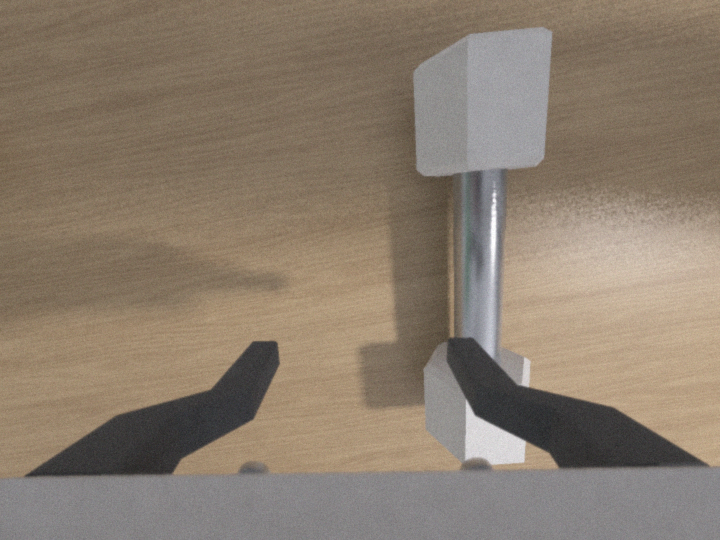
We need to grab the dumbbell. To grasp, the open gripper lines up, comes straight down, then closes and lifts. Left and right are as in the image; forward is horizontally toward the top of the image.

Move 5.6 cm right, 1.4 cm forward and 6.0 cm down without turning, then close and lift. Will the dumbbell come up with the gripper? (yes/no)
yes
